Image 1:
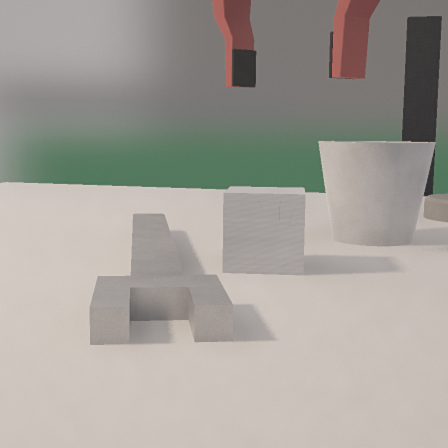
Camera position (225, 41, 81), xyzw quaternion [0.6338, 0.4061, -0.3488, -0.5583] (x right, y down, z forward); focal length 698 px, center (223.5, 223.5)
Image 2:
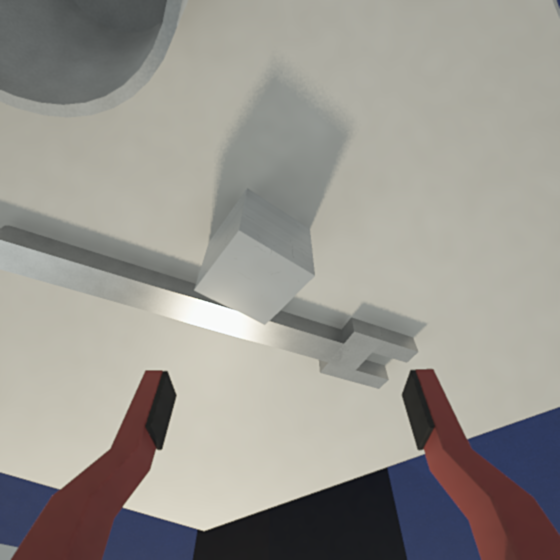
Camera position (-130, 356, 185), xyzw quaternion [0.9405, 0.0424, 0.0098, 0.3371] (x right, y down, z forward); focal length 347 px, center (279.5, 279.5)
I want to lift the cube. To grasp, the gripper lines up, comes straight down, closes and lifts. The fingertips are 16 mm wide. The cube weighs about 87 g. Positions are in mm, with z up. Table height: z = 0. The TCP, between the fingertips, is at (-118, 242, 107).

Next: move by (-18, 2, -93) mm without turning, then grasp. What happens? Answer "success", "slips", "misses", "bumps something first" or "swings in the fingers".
success
